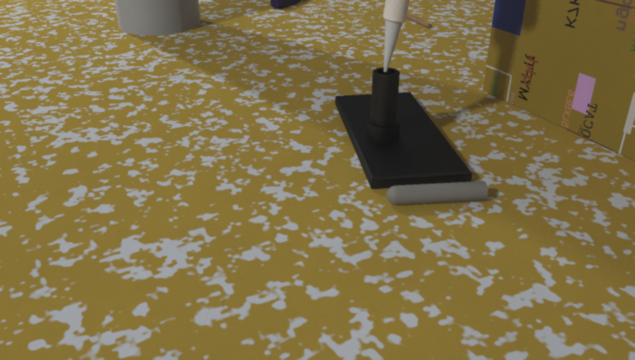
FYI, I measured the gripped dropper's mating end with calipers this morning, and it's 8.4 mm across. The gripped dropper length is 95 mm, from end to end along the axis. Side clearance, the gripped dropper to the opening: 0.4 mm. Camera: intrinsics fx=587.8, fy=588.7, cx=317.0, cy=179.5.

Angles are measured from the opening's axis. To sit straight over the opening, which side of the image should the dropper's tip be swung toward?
Right

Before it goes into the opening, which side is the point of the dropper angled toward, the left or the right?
It's angled toward the left.
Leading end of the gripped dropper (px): [385, 71]
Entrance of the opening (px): [386, 71]
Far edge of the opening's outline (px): [386, 68]
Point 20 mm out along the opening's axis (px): [388, 31]
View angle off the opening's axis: 71.6 degrees
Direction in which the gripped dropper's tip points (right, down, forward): [-0.11, 0.86, 0.50]

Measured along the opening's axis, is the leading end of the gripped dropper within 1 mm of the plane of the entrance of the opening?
Yes
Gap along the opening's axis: 0.2 mm
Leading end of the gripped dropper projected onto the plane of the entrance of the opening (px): [385, 72]
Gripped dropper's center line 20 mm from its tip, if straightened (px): [387, 31]
